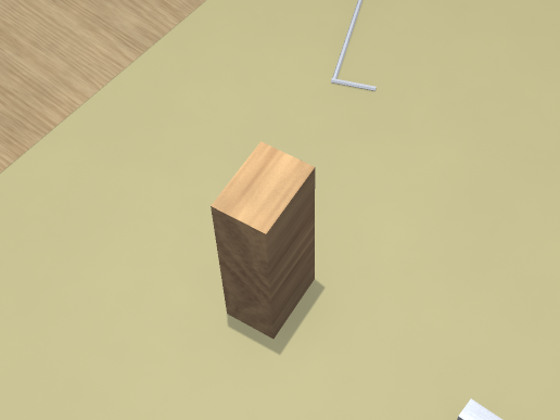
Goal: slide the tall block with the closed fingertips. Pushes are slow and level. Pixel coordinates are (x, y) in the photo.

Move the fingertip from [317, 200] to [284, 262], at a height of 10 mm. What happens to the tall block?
It slides along with almost no turn.

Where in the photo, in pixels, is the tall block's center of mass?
[267, 245]

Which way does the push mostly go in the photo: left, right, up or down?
down
